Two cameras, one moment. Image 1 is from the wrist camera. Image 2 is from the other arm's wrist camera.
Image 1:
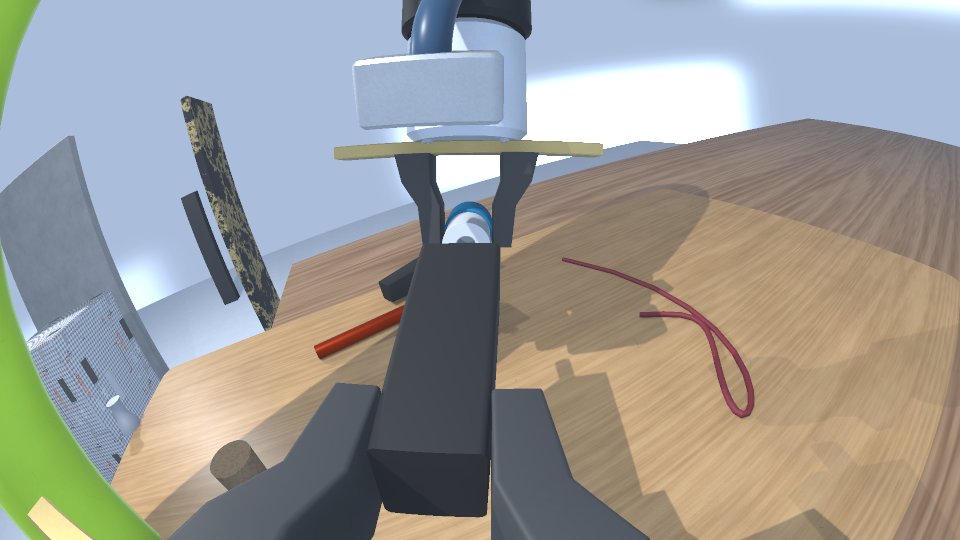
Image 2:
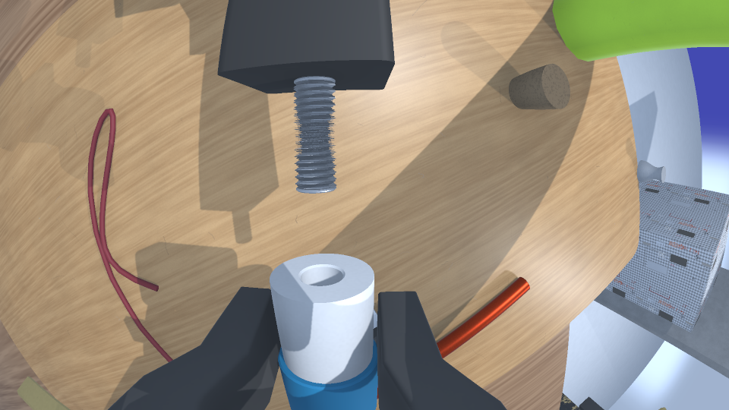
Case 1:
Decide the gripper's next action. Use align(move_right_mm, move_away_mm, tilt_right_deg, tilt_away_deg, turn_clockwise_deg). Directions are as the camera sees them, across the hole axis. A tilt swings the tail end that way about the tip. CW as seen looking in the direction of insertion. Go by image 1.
align(-0.3, -0.3, 0, 0, 0)
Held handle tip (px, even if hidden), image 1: (464,260)
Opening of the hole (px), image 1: (466,246)
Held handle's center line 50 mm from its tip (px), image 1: (455,320)
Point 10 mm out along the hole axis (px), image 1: (464,253)
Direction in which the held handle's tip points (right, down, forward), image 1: [0.01, -0.36, 0.93]
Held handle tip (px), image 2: (316,189)
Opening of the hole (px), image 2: (321,274)
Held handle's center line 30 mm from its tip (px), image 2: (315,34)
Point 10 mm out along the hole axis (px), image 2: (319,229)
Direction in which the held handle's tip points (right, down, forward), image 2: [0.00, 0.97, 0.24]
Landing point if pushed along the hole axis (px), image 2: (320,273)
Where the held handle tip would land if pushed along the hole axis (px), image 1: (466,246)
